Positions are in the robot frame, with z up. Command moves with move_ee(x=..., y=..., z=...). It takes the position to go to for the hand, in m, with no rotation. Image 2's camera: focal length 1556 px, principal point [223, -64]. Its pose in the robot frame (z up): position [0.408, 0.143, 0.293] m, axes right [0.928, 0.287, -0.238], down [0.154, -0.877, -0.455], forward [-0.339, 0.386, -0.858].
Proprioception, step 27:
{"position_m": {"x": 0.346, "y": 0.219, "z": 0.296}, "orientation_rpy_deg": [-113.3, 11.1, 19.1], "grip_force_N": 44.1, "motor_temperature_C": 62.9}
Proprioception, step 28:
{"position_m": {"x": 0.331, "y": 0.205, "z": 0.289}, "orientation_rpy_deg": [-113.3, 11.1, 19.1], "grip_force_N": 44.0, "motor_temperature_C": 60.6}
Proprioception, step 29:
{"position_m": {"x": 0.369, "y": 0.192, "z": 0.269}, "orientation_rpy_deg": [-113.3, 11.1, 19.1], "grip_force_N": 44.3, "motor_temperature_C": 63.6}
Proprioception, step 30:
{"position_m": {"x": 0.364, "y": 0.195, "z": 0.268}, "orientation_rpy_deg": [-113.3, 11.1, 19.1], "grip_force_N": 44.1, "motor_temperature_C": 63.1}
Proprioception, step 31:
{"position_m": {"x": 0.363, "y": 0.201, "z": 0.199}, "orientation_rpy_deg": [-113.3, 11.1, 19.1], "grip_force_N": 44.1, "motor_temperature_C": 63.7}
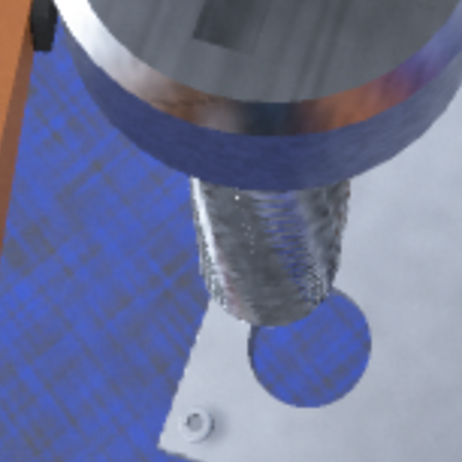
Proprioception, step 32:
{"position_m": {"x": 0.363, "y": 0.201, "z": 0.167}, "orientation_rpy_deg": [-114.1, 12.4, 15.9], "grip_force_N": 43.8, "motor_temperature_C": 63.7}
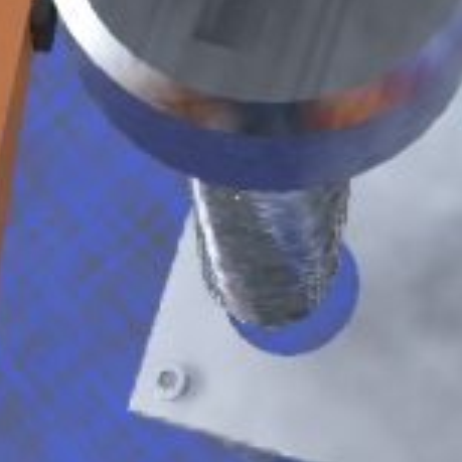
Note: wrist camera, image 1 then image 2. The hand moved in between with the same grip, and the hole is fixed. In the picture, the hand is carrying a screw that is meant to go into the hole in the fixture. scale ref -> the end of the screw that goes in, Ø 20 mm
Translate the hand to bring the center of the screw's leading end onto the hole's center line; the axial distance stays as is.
move_ee(x=0.363, y=0.201, z=0.167)
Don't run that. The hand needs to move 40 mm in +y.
move_ee(x=0.363, y=0.241, z=0.167)
